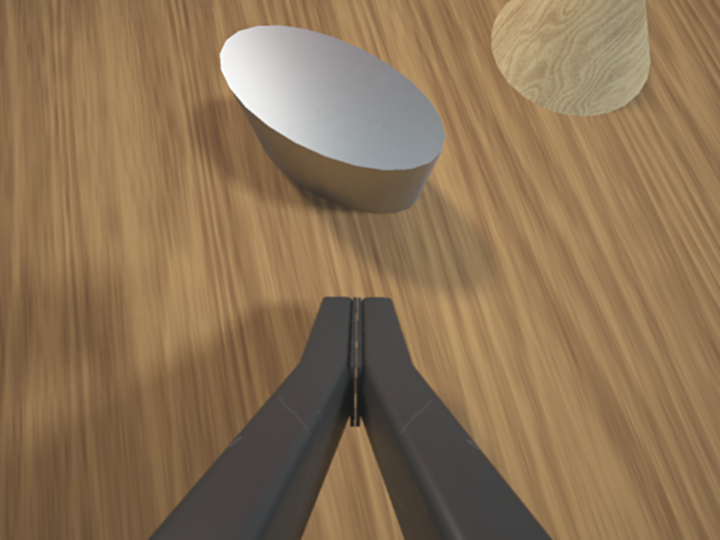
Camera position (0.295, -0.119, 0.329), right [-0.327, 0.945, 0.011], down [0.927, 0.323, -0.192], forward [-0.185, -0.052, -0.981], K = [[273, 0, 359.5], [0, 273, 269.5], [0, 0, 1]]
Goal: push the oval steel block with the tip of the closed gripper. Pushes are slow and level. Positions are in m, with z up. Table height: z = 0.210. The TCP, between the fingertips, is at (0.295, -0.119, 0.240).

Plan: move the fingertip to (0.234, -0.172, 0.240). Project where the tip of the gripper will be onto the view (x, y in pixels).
(276, 116)

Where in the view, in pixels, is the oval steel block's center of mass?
(334, 130)

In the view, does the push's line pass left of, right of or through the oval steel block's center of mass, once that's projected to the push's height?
Left of it

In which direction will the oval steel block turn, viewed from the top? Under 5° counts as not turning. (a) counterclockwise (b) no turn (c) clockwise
c

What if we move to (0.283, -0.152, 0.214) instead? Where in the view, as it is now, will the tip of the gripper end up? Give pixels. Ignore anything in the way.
(293, 270)
